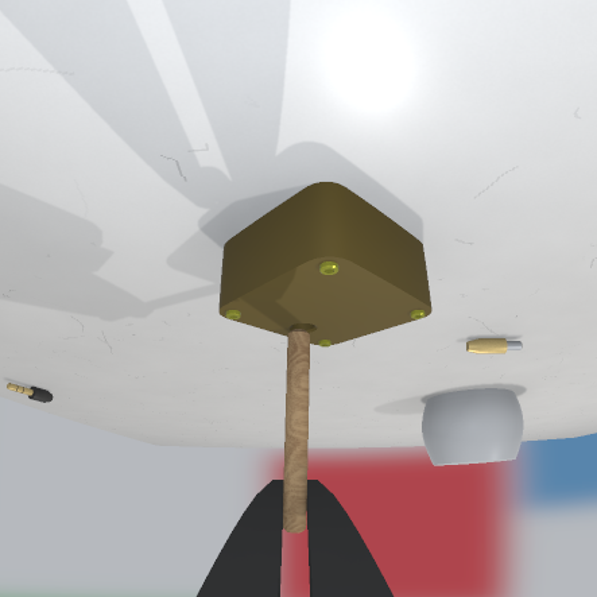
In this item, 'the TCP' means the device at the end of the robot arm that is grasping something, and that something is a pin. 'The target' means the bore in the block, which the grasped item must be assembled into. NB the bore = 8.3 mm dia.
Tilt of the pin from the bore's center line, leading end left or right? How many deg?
right, 1 degree

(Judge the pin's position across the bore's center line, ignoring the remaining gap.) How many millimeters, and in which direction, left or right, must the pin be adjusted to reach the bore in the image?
1 mm, right

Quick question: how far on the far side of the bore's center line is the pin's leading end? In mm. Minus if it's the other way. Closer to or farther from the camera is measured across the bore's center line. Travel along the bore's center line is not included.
2

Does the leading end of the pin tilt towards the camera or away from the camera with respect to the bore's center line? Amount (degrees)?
towards, 2 degrees
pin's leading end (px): [299, 331]
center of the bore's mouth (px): [303, 328]
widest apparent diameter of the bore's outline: 24 px
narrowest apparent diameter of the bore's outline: 8 px
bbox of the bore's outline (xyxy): [291, 324, 314, 332]
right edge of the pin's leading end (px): [306, 331]
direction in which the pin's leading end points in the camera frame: [0.02, -0.98, 0.20]
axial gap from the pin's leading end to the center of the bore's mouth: 0 mm
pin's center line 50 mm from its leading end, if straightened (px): [299, 474]
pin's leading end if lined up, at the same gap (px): [303, 328]
